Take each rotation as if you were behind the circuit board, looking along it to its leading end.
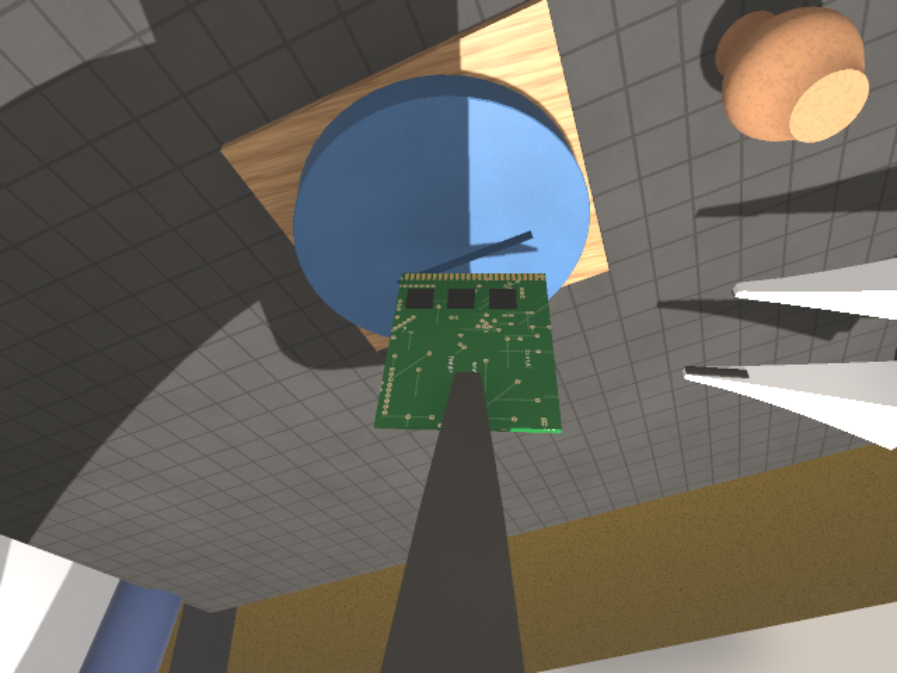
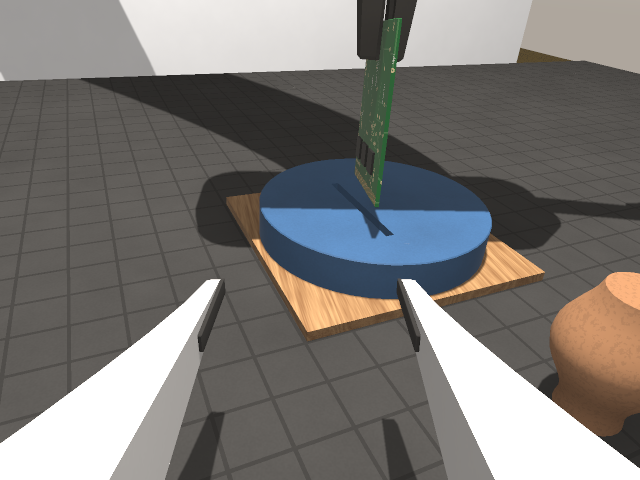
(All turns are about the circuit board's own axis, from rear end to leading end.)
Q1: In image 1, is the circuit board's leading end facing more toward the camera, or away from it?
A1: Away
